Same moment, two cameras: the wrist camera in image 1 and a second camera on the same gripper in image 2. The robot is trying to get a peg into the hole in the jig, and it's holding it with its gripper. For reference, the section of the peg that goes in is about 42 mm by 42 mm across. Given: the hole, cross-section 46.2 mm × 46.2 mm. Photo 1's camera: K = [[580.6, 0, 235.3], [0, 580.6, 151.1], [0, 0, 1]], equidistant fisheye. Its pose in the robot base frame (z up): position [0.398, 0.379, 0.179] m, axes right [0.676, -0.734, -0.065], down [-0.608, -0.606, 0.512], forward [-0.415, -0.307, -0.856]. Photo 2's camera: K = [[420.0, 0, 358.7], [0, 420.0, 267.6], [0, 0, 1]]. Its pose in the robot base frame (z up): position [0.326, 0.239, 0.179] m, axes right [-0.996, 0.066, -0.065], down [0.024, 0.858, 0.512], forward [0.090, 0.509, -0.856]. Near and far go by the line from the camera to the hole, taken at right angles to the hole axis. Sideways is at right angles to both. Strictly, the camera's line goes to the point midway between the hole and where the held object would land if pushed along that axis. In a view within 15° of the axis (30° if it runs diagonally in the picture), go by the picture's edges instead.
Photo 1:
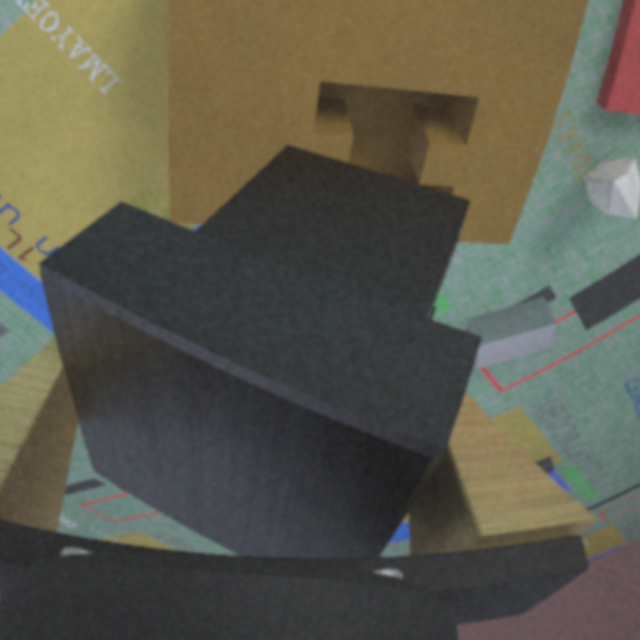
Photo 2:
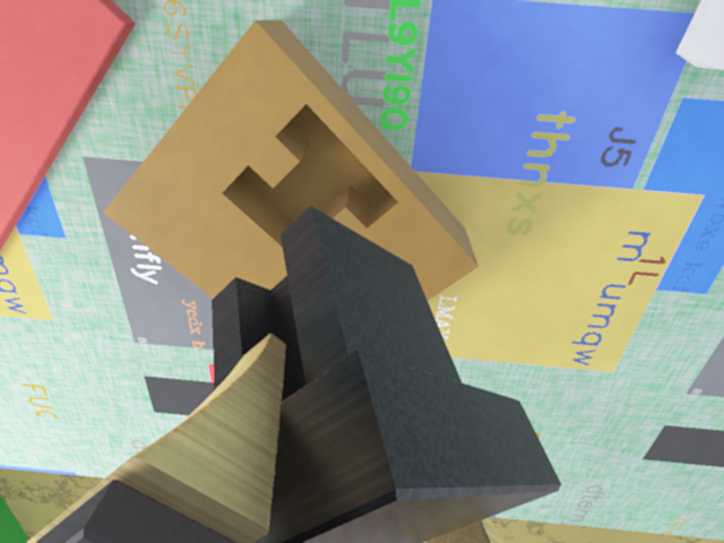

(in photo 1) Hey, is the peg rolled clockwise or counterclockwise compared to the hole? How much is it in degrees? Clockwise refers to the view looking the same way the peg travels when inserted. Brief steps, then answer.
Across its tip, its midline runs from x=287, y=219 to x=443, y=272
Matched to the hole, that would run from x=287, y=217 to x=442, y=274
So it's rolled about 2° counterclockwise
Answer: Counterclockwise, 2 deg

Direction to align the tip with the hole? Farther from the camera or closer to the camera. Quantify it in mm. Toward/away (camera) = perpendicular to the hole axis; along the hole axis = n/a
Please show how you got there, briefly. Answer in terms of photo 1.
Photo 1: tip at x=363, y=245, hole at x=387, y=160
Photo 2: tip at x=315, y=278, hole at x=309, y=197
Let g be the gap along the axis, d the offset away from photo 1's camera, and s the offset to the right in photo 1
s ≈ -11.2 mm
In photo 1 it looks 17.4 mm out along the axis: 0.55 g + 0.83 d + 0.05 s = 17.4
In photo 2 it looks 20.7 mm out along the axis: 0.4 g - 0.92 d + 0.01 s = 20.7
Solving: g = 40.3 mm, d = -5.1 mm
Answer: Farther, 5.1 mm

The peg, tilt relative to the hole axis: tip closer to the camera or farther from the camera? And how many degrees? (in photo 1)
Farther, 11 deg

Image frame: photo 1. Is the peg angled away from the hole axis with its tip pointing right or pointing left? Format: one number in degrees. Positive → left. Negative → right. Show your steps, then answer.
Tip at x=363, y=245
50 mm back along its center line: x=262, y=399
If it were straight, that would be at x=390, y=430
The difference has a component of 118.5 px left
At about 5.79 px/mm, that's 118.5 / 5.79 = 20.5 mm
Its tail end leans asin(20.5 / 50) = 24° that way, so its tip points right
Answer: -24
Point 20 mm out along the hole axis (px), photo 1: x=398, y=200
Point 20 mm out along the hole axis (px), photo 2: x=299, y=220
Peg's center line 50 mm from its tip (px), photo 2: x=355, y=452
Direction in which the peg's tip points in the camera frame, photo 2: [-0.24, -0.75, 0.61]
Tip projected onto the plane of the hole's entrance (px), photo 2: x=332, y=221
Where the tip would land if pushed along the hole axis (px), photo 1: x=346, y=155
